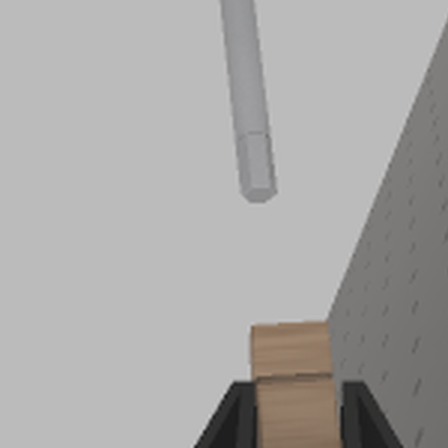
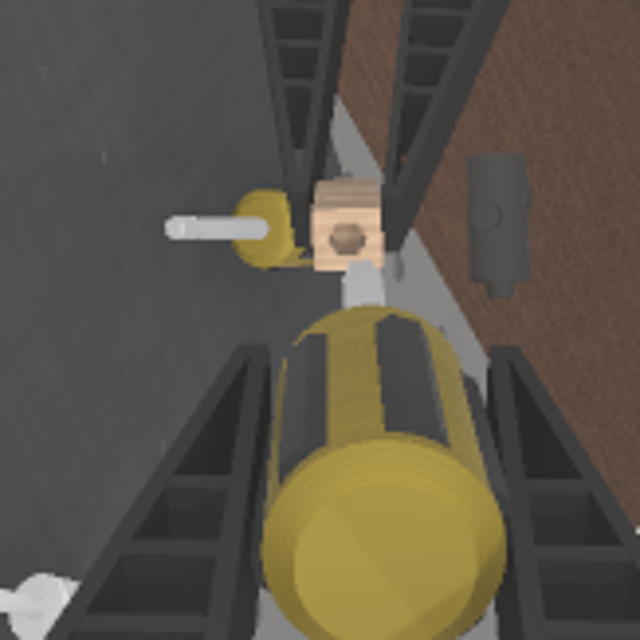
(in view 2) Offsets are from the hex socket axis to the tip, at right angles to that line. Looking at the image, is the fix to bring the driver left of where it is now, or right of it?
The fix is to bring it left.

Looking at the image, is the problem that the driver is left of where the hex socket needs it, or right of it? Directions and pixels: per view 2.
It's right of it.

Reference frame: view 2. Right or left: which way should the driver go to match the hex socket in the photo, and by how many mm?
Left, 2 mm
